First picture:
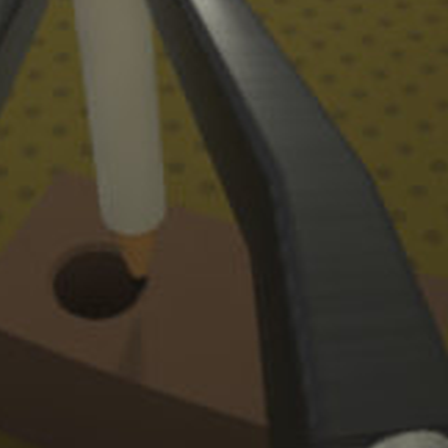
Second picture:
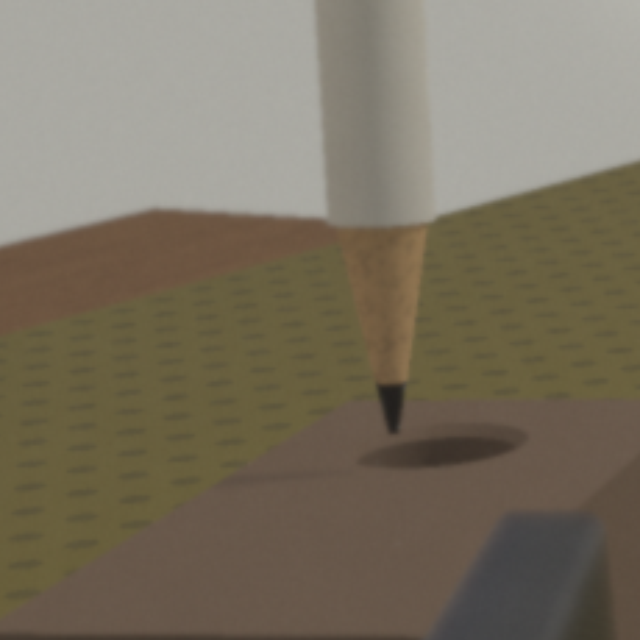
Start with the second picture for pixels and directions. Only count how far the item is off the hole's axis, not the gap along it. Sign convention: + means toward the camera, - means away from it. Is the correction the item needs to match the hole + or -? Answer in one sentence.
The correction is -.

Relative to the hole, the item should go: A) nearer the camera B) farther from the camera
B

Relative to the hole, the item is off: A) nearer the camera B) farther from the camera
A

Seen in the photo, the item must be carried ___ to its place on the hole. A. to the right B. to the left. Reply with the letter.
A

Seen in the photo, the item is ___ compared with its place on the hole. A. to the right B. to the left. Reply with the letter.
B

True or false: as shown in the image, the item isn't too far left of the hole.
False

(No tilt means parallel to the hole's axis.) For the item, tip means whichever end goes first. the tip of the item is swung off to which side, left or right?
left

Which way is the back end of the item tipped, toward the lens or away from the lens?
Away from the lens
